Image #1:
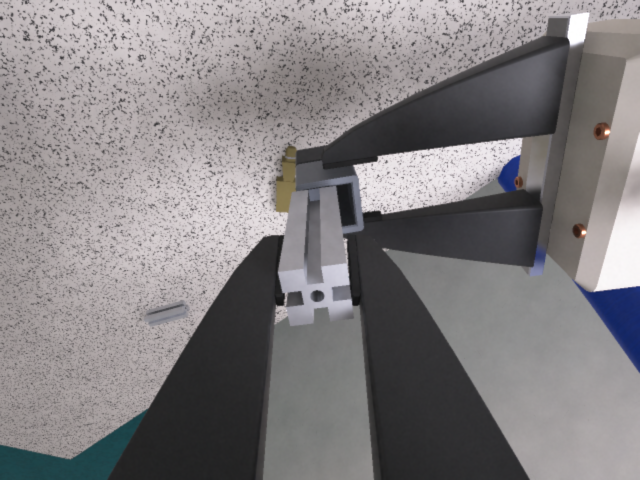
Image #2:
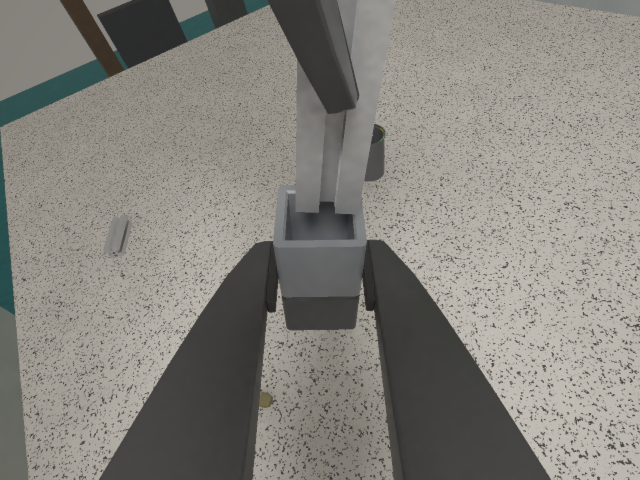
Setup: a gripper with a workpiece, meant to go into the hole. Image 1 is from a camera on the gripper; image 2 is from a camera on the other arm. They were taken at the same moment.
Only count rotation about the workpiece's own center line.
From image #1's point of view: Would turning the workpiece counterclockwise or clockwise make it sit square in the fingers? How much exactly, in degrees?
8.2 degrees clockwise
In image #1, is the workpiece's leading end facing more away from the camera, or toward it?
away
